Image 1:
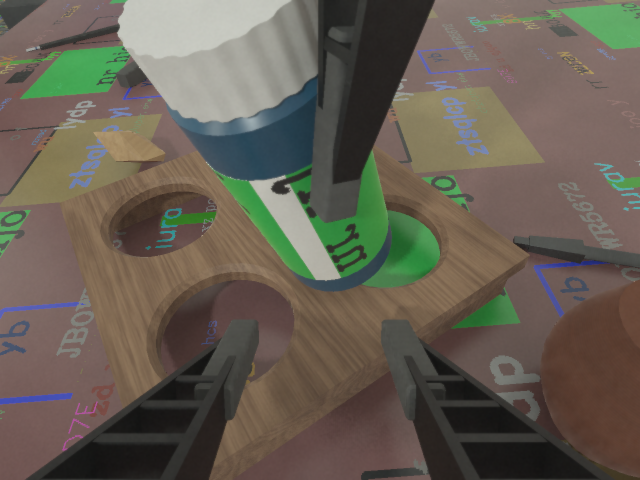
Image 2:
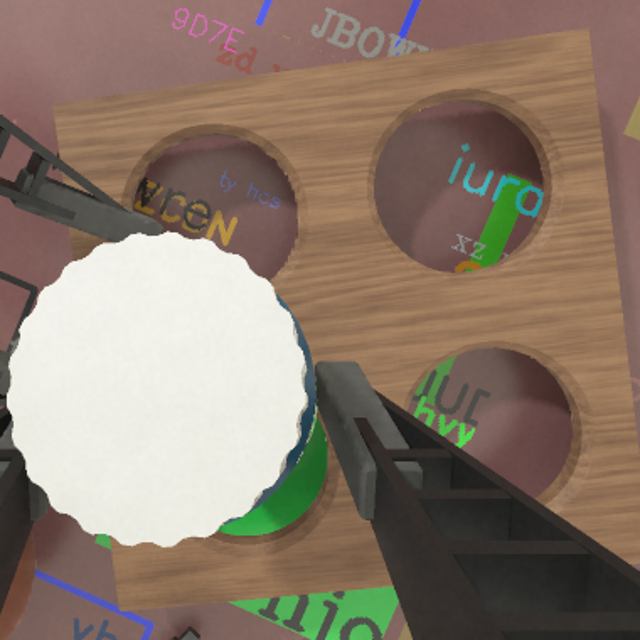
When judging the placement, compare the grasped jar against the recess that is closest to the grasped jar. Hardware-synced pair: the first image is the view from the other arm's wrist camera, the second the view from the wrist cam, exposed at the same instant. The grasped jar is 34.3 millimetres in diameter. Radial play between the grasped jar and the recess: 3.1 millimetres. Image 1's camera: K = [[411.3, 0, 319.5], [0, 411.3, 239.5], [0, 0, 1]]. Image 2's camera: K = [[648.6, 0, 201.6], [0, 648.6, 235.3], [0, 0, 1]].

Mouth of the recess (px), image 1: (381, 236)
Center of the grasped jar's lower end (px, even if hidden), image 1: (338, 243)
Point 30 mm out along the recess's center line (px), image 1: (386, 163)
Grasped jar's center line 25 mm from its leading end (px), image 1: (316, 199)
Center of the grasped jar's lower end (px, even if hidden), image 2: (241, 400)
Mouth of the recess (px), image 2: (244, 463)
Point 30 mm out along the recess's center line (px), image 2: (245, 522)
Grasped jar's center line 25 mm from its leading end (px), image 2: (225, 396)
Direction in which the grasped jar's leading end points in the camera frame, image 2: [0.17, 0.27, 0.95]
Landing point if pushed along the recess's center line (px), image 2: (240, 393)
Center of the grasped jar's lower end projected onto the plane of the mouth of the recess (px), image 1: (338, 255)
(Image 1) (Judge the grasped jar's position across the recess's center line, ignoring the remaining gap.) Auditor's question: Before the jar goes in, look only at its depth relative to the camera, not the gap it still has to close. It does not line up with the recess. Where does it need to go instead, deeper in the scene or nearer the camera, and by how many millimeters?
Deeper in the scene, 9.2 mm
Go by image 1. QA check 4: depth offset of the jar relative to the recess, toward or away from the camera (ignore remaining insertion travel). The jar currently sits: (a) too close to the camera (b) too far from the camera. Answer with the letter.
a
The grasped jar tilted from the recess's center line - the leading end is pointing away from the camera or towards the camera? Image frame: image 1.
Away
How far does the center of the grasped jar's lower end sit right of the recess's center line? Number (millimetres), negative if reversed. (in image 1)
-14.0
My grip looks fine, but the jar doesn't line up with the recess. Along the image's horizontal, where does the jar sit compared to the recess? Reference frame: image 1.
To the left of it.
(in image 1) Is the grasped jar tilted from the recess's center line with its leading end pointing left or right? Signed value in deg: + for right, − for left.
10.9
